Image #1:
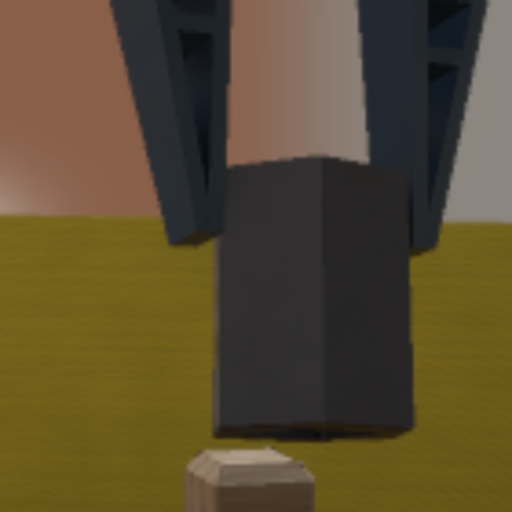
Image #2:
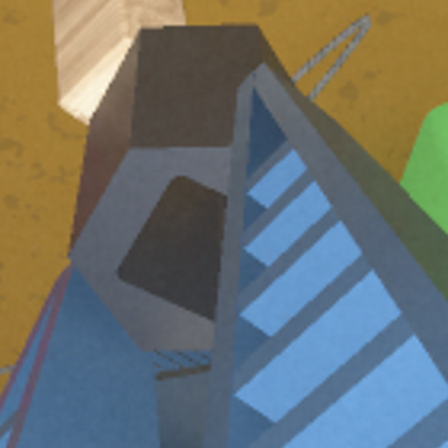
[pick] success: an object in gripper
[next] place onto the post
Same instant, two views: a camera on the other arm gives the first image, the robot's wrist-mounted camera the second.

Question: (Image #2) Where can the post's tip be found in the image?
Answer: [132, 107]

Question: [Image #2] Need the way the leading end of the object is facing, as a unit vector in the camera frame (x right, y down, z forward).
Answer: [0.00, -0.50, 0.87]

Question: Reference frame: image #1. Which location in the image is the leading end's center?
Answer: [310, 434]

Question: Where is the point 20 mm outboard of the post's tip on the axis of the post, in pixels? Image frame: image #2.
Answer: [148, 219]

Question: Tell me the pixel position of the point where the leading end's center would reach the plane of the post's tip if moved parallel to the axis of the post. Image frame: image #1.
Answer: [310, 462]

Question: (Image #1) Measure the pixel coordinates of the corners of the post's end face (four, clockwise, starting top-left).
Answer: [194, 451], [274, 447], [305, 462], [222, 466]

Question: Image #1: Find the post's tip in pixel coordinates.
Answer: [249, 456]

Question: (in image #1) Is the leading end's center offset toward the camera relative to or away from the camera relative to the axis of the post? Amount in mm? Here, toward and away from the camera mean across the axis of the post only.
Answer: toward, 2.9 mm

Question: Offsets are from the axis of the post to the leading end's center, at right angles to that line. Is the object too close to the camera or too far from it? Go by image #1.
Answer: Too close

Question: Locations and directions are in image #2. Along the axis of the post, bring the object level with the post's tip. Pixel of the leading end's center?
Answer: [197, 99]

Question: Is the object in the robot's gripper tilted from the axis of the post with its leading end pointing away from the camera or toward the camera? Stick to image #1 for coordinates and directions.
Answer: toward

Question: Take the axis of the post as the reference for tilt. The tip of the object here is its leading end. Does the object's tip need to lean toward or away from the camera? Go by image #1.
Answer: It needs to lean away from the camera.

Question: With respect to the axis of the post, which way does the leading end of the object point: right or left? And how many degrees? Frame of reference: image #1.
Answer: right, 1°

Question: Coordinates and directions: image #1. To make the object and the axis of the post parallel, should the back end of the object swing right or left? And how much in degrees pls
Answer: right, 1°

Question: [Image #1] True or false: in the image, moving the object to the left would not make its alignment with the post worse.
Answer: True

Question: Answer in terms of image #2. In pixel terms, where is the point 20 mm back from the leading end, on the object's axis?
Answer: [202, 197]

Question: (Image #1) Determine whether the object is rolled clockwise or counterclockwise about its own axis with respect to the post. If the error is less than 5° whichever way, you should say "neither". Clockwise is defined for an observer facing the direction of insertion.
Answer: counterclockwise

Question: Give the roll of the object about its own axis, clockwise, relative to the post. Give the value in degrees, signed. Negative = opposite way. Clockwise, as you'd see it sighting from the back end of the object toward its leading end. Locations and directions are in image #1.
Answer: -15

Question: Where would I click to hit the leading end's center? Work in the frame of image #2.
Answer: [201, 115]

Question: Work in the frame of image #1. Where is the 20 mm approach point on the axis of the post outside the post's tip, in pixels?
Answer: [251, 290]

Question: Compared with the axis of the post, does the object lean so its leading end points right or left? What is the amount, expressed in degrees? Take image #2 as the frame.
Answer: right, 5°
